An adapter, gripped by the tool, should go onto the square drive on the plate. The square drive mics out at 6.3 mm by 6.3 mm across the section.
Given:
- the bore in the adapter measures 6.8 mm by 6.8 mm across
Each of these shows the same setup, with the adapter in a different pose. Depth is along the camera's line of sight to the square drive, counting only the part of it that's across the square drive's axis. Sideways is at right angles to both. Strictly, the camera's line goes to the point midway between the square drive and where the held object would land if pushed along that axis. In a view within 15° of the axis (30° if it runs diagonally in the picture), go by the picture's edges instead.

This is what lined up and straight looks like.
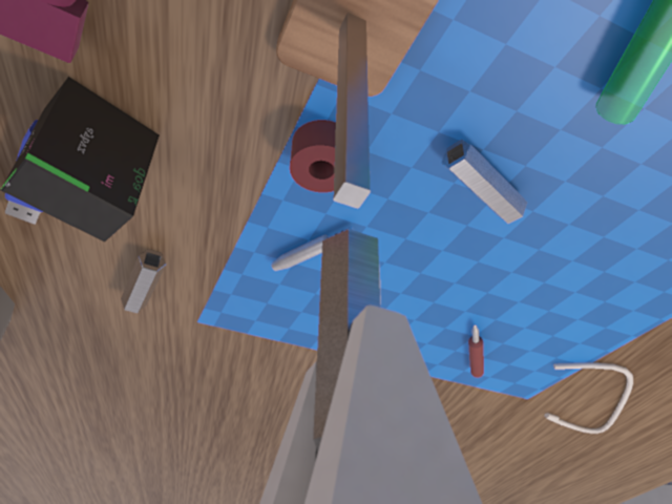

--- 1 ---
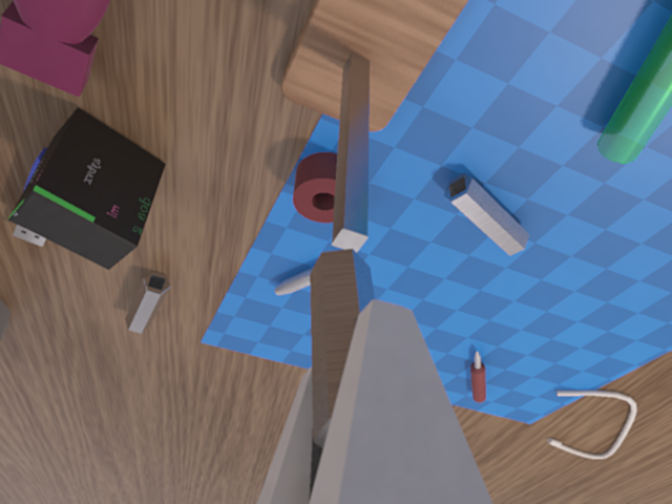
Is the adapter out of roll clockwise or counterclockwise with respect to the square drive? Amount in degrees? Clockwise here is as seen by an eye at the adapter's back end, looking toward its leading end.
31° counterclockwise
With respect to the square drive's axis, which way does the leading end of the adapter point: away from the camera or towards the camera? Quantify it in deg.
12° away
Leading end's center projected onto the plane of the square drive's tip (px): [341, 238]
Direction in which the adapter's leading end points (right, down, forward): [-0.05, -0.63, 0.78]

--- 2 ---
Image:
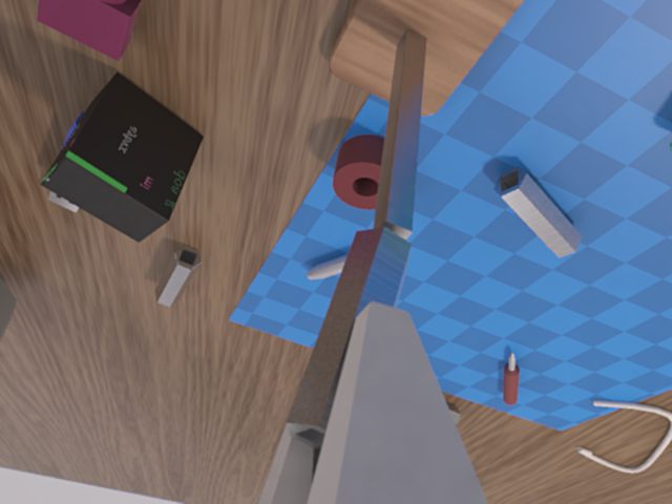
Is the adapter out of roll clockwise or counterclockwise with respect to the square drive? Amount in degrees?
5° clockwise
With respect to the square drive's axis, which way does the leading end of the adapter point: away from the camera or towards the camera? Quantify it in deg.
1° towards
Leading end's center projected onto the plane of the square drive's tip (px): [384, 232]
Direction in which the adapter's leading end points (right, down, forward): [0.30, -0.78, 0.56]

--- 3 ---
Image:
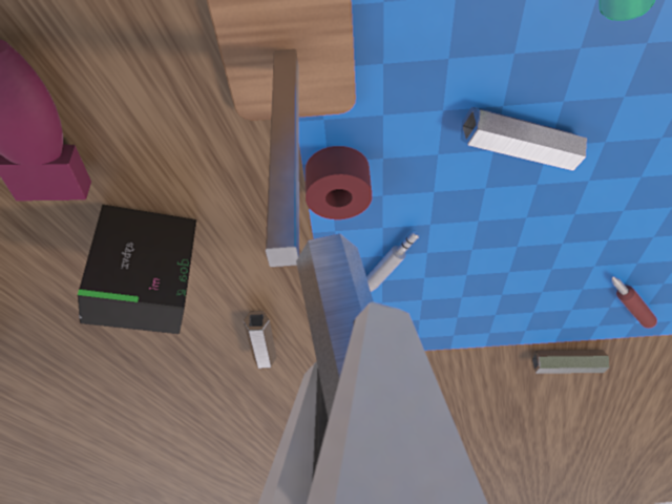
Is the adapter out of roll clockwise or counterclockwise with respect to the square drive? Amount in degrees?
1° counterclockwise
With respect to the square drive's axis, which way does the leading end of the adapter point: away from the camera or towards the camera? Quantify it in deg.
2° away
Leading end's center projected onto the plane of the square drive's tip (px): [326, 248]
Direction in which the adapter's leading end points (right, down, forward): [-0.20, -0.76, 0.62]

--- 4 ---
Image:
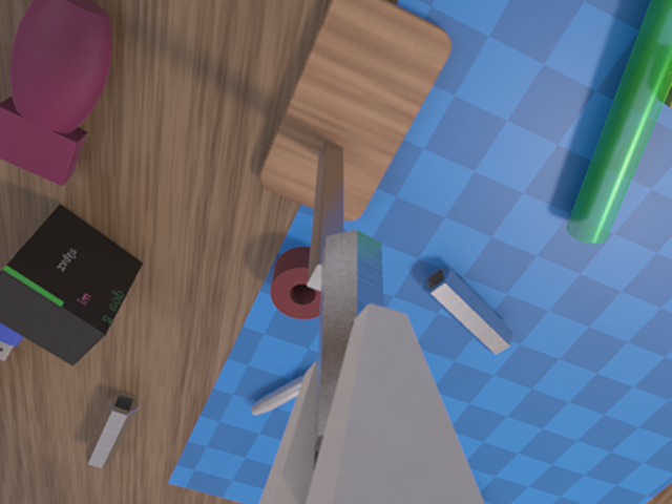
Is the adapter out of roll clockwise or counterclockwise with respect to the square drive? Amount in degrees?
14° clockwise
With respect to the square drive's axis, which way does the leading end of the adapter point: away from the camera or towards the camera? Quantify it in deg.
19° towards
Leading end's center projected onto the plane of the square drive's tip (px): [351, 242]
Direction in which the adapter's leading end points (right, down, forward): [0.02, -0.79, 0.62]

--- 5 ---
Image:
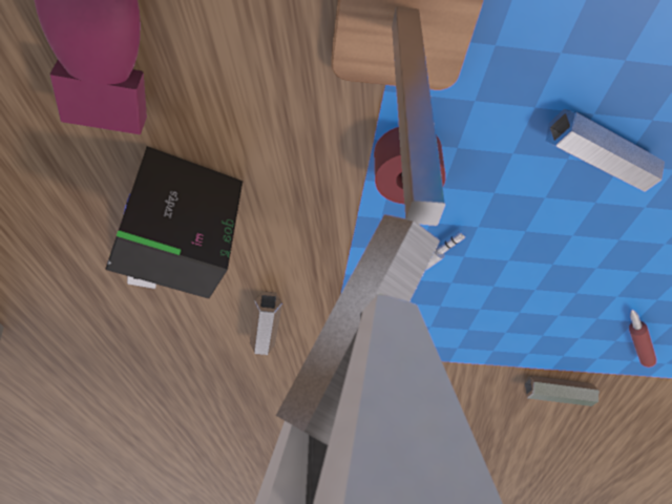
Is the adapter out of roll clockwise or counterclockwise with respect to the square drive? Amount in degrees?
28° clockwise
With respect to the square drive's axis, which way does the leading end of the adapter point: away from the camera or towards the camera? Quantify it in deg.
15° towards
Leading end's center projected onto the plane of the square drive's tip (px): [409, 217]
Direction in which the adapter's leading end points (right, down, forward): [0.47, -0.84, 0.28]

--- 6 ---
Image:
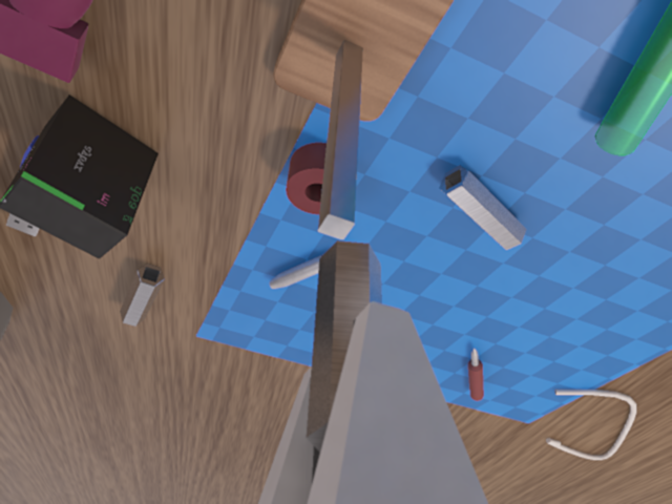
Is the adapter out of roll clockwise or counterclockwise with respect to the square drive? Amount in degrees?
19° counterclockwise
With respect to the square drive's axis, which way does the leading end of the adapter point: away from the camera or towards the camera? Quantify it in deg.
7° away
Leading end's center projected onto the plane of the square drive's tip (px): [351, 228]
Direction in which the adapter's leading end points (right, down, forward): [0.03, -0.70, 0.72]

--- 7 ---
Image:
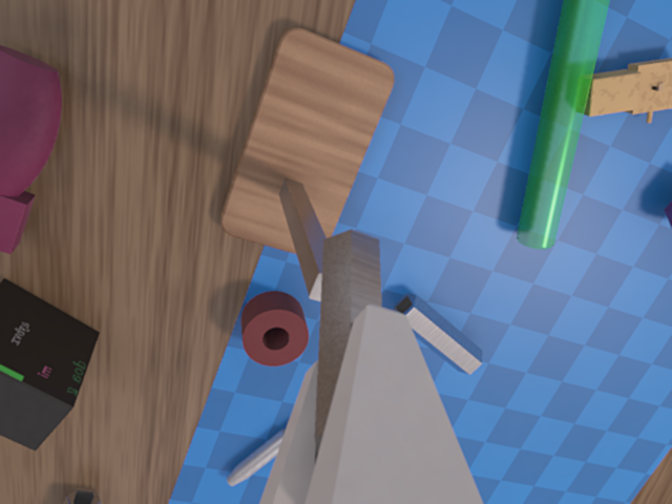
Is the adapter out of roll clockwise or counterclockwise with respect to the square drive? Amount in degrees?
5° clockwise
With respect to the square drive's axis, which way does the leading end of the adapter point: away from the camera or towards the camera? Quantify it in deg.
23° towards
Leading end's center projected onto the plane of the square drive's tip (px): [348, 242]
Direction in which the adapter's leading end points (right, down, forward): [0.02, -0.79, 0.62]
